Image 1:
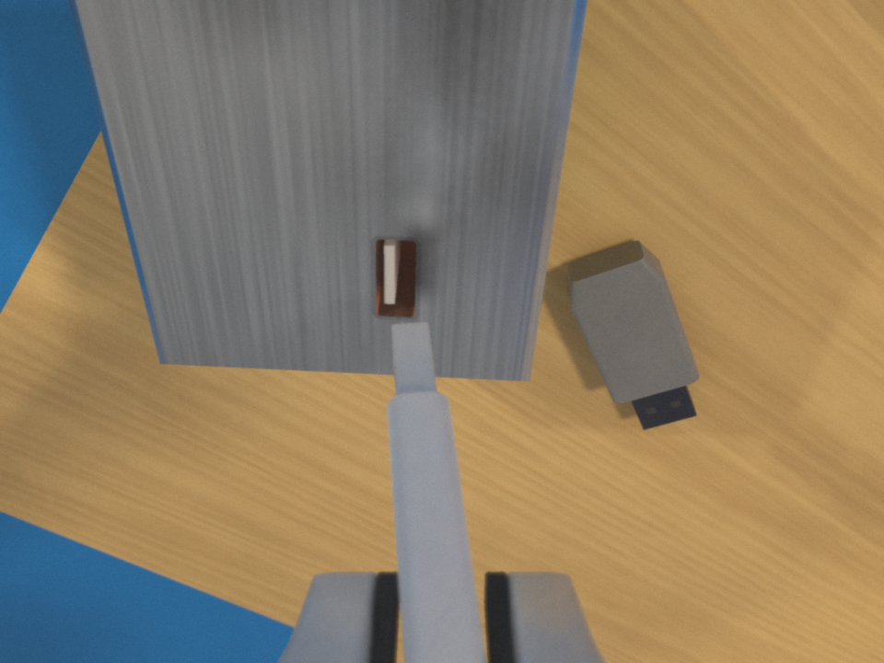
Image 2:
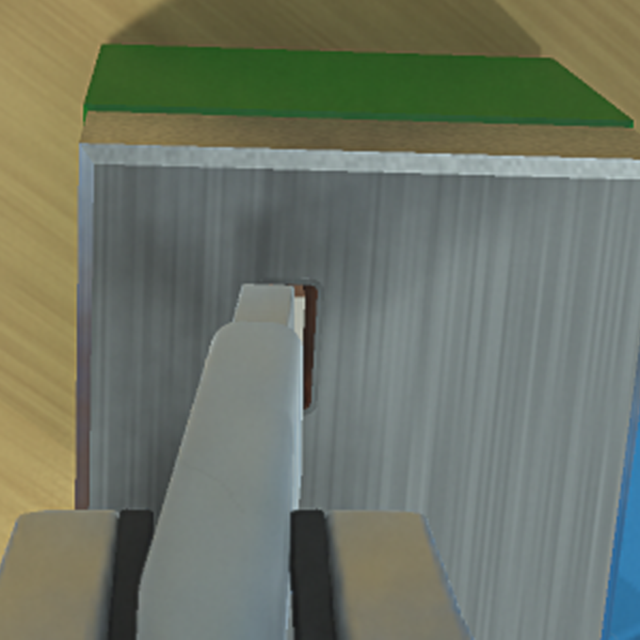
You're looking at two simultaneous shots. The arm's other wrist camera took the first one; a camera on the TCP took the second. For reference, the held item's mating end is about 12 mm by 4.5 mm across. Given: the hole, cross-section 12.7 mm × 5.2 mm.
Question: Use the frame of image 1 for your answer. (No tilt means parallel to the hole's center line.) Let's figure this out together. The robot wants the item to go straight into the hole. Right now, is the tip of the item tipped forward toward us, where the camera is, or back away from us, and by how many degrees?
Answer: Forward toward us, 2 degrees.
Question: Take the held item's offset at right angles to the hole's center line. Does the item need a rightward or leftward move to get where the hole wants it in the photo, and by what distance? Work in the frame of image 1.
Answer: Leftward, 2.9 mm
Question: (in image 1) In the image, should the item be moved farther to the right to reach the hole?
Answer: No
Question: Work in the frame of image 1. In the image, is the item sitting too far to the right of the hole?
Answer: Yes
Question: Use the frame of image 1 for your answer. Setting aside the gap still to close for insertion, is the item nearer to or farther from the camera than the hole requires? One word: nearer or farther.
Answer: farther
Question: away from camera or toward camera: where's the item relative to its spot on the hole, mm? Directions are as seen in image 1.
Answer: away from camera, 4.1 mm
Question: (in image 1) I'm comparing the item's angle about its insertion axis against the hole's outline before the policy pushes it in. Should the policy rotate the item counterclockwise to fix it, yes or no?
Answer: No.
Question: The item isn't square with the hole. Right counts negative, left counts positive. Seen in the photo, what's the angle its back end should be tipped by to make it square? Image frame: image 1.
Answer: 8°
